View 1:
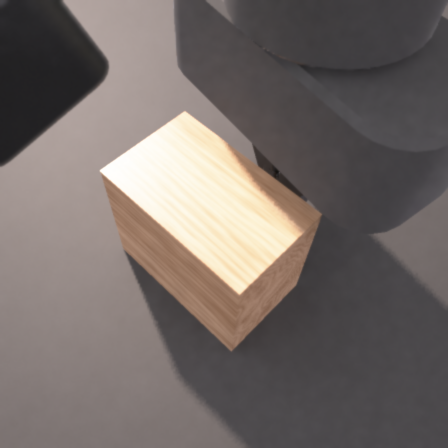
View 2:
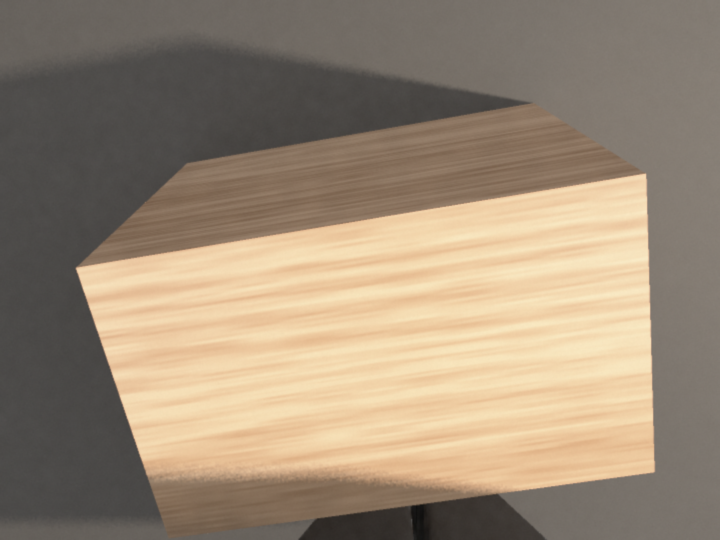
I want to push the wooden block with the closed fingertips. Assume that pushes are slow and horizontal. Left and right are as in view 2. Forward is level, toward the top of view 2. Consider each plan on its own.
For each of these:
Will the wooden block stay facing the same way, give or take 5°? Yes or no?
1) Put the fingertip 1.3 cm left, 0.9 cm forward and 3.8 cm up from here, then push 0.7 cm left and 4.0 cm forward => No
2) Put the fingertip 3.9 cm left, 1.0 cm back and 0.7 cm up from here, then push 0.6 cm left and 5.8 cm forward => No
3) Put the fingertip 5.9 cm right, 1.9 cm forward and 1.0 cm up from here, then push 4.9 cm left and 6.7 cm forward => No
